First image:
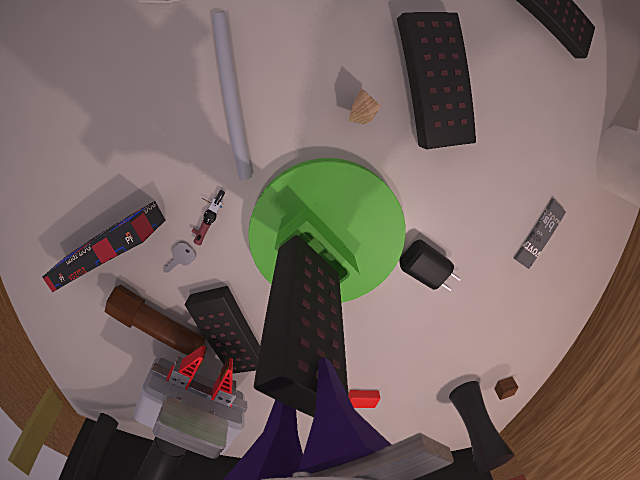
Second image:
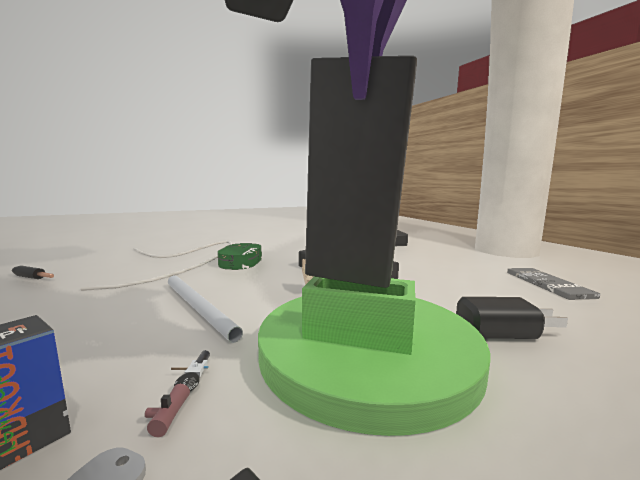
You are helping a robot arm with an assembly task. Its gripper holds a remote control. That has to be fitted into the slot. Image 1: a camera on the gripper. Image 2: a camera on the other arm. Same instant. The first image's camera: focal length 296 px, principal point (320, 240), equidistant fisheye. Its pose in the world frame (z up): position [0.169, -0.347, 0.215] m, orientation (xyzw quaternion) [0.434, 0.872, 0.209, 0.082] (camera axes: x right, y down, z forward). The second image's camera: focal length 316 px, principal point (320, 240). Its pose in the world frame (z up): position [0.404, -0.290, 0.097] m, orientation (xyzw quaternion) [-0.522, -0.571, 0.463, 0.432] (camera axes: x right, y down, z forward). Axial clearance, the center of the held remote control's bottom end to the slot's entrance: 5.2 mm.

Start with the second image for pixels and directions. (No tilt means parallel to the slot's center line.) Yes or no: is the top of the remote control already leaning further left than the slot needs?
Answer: no
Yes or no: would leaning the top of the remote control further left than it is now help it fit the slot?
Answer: yes
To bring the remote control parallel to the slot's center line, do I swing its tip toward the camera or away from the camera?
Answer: Toward
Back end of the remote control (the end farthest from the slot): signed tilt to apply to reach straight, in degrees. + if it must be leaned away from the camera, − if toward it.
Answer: 6°
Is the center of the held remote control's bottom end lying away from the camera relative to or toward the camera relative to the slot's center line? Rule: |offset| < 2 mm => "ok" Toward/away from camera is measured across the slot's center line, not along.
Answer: ok
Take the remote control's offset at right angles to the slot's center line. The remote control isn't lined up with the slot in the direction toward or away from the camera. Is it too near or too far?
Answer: Too near
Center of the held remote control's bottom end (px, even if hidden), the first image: (309, 262)
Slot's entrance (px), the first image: (318, 262)
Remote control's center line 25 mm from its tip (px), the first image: (308, 287)
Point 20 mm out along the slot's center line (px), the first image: (319, 278)
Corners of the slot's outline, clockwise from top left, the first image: (284, 249), (306, 231), (349, 274), (328, 289)
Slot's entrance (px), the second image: (360, 284)
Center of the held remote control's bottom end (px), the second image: (348, 274)
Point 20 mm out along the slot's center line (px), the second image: (362, 247)
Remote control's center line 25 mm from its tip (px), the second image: (351, 228)
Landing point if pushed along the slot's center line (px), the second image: (348, 284)
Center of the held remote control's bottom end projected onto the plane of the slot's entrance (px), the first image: (309, 258)
